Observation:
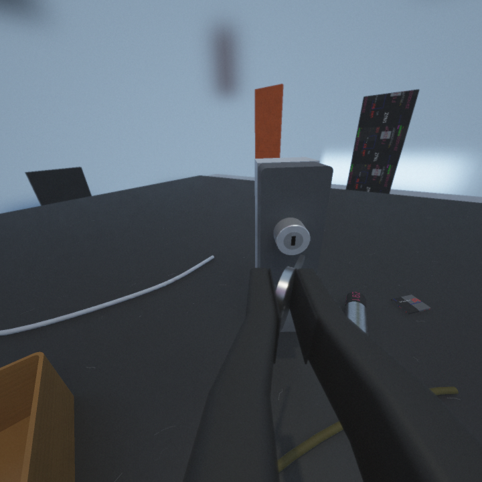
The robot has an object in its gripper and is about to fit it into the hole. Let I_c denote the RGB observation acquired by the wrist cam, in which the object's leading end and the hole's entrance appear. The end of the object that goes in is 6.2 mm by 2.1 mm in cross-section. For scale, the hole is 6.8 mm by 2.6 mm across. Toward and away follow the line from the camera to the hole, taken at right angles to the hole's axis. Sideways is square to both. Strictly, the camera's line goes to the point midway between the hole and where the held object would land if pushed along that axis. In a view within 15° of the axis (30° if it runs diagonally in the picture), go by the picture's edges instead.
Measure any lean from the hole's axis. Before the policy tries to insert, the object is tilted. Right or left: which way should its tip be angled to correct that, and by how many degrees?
Left, 22 degrees
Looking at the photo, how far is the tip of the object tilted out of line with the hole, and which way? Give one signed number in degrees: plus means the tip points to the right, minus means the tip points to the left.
22°
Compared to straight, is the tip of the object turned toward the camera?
No
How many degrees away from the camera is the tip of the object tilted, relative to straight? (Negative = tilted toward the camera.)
15°
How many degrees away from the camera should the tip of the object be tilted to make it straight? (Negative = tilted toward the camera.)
-15°
